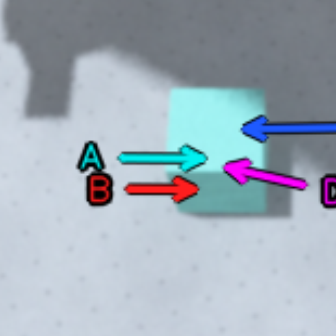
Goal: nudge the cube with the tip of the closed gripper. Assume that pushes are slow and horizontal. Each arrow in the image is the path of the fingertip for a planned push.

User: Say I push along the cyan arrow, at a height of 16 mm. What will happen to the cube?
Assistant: It slides along with almost no turn.
